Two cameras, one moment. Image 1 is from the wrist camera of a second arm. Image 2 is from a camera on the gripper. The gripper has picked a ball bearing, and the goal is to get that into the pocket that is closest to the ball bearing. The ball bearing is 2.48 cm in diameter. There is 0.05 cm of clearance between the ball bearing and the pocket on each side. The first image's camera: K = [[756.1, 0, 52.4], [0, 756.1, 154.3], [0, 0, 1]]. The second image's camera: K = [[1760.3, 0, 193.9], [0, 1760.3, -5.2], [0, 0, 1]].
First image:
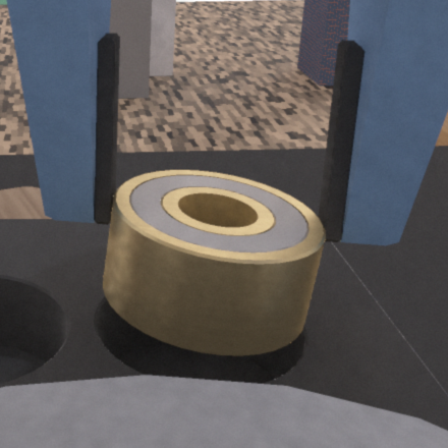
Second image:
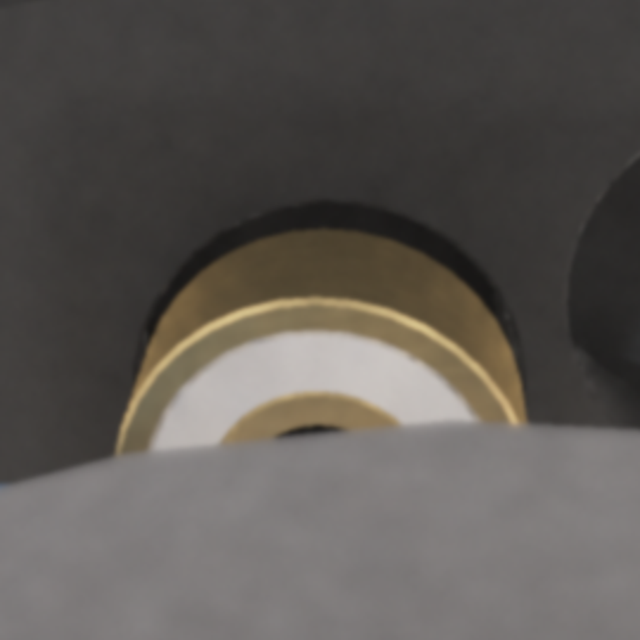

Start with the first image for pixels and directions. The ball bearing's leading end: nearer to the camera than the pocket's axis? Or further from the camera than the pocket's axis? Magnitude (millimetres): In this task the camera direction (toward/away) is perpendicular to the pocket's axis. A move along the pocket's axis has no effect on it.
0 mm
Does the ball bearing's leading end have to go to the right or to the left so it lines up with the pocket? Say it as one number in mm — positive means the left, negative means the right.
0
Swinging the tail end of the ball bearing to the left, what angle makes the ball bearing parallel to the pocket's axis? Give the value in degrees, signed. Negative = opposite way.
6
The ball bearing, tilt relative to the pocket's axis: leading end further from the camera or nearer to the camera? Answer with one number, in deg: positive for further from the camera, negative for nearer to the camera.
0
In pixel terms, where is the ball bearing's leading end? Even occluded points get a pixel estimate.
[202, 294]
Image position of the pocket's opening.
[198, 323]
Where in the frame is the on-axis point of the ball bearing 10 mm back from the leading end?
[215, 222]
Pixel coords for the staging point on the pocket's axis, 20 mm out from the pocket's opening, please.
[208, 176]
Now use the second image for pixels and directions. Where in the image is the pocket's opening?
[328, 386]
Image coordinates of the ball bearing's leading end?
[329, 410]
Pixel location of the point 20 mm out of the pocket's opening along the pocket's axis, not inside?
[348, 540]
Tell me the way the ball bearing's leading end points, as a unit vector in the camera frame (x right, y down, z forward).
[0.11, -0.21, 0.97]
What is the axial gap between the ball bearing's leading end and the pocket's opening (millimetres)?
4 mm
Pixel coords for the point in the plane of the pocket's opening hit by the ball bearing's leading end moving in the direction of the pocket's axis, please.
[325, 381]
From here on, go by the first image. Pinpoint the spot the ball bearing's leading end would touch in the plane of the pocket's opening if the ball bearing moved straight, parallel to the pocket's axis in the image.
[199, 325]
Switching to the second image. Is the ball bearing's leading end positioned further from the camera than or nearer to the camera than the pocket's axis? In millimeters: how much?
0 mm
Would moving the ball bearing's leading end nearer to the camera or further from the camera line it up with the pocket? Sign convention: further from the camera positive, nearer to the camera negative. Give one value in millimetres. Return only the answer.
0
